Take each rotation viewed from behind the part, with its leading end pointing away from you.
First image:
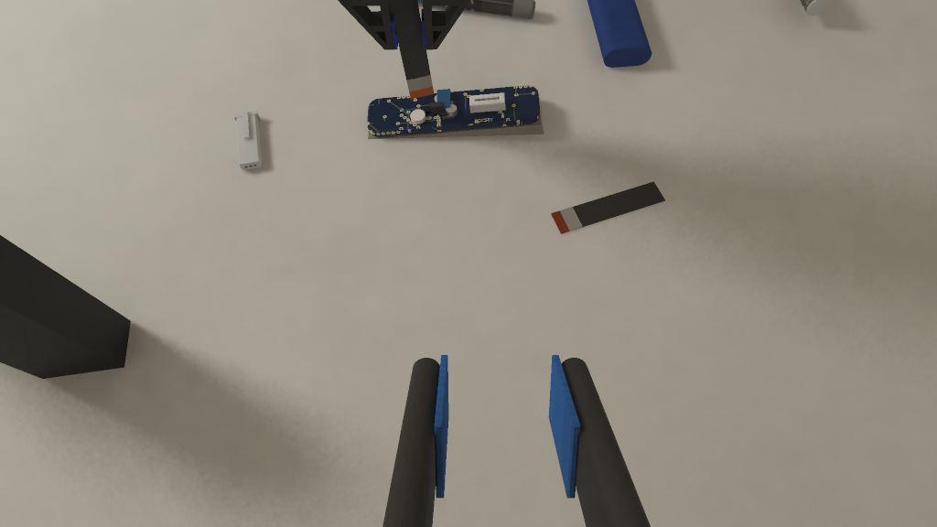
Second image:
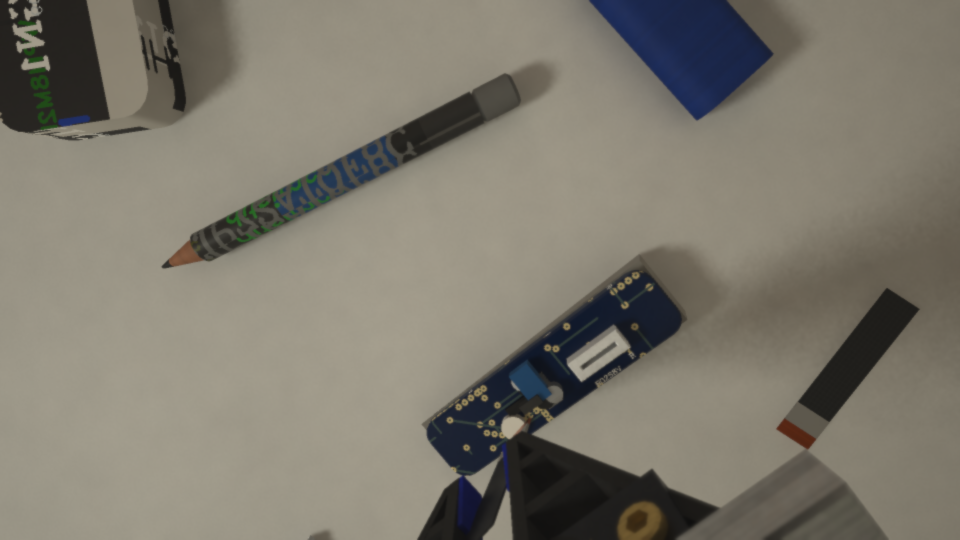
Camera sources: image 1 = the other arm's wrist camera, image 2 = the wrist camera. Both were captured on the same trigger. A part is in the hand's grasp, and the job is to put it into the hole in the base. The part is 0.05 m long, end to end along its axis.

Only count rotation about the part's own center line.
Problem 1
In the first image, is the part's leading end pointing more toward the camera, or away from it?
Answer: Away
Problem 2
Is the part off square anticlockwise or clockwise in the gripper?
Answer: Anticlockwise
